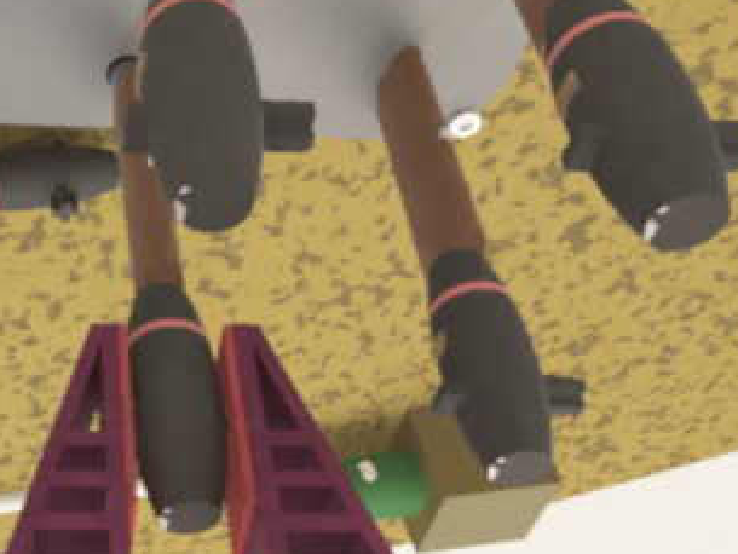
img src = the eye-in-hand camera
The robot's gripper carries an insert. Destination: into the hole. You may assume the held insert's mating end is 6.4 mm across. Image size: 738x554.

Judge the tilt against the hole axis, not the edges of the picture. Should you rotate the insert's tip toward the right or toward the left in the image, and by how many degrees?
Toward the right, 2°
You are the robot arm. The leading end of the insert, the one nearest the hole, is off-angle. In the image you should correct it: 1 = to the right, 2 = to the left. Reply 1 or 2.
1
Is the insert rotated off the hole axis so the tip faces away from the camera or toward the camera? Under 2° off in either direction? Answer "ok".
ok
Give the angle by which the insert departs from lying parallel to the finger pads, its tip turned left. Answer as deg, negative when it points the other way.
2
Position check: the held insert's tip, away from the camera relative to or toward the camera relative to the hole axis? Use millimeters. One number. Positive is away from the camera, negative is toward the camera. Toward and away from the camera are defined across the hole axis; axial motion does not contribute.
0.3
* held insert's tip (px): (129, 75)
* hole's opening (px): (127, 73)
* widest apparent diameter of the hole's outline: 43 px
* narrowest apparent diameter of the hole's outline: 35 px
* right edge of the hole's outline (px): (149, 71)
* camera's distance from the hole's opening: 19.9 cm
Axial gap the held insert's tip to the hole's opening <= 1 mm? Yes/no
yes
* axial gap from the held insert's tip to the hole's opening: 0.3 mm
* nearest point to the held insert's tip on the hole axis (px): (127, 74)
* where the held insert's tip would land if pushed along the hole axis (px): (129, 74)
